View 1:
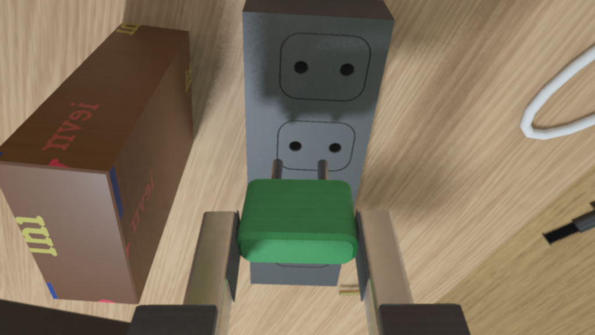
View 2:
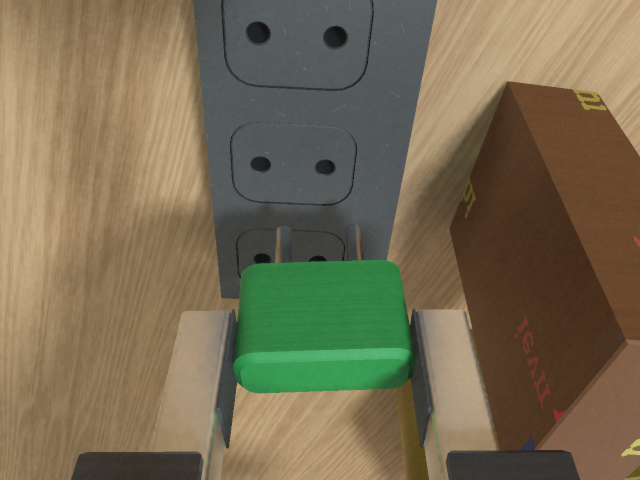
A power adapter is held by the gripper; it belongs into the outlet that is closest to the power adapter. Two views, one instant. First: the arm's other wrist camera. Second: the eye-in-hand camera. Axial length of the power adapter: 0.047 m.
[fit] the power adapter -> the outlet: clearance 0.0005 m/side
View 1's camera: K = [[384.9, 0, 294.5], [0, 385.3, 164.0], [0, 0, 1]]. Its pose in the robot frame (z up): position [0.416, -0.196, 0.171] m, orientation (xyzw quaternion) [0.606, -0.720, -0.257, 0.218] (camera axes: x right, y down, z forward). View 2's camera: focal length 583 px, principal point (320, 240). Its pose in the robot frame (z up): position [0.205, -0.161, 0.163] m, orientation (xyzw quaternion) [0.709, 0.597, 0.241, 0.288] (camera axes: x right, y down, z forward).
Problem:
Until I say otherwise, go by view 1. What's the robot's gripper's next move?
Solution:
Tilt the power adapter's tail end 2° right, pivoting on its tip. Twist it 4° clockwise, as seen from its tail end. Move the power adapter 7 mm right and 7 mm away from the camera. Then slide it straight in.
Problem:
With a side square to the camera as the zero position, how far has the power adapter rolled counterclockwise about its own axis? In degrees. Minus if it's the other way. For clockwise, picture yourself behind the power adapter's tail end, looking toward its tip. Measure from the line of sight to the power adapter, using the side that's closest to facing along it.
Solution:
2
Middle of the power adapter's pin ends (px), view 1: (300, 162)
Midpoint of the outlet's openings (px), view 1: (315, 147)
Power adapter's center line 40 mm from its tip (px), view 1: (297, 235)
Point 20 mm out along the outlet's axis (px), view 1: (317, 174)
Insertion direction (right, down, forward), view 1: [0.00, -0.63, 0.77]
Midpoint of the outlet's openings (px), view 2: (293, 166)
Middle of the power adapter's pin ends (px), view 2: (318, 229)
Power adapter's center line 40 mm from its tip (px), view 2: (323, 349)
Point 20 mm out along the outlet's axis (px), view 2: (290, 211)
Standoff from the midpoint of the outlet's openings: 20 mm
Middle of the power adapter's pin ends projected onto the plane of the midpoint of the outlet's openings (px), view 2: (318, 184)
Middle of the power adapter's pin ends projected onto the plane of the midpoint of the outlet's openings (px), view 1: (299, 135)
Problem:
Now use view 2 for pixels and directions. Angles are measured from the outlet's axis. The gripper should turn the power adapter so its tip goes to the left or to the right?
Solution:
So the tip goes to the right.
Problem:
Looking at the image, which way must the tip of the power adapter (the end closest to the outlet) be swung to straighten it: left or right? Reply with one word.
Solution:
right
